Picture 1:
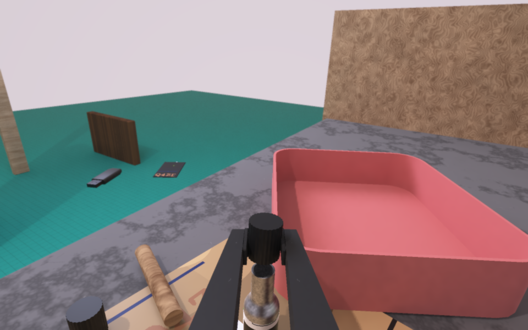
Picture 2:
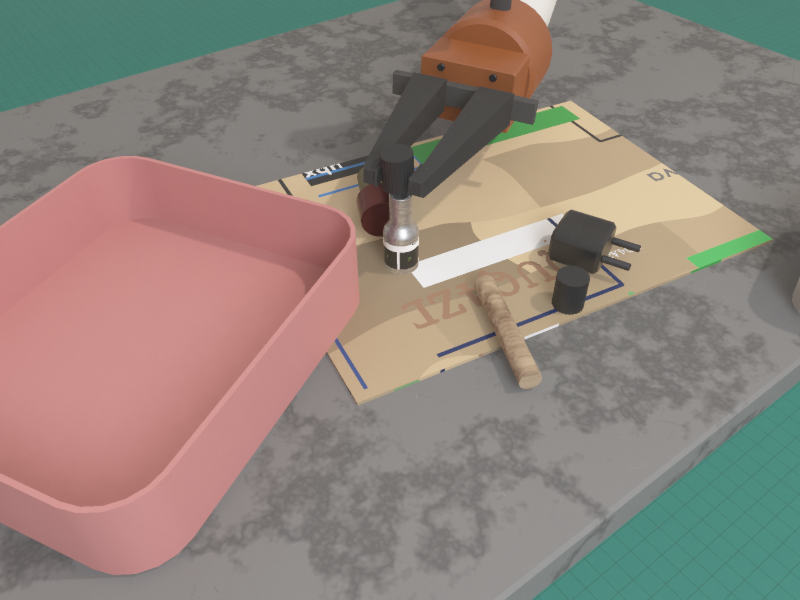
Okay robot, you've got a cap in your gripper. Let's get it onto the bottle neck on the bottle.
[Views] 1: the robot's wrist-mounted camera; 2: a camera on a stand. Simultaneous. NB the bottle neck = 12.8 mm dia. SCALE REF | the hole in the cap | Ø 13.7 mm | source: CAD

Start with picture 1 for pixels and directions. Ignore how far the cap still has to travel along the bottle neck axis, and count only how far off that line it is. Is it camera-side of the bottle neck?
No.

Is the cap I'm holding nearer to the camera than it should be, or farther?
It's farther than it should be.
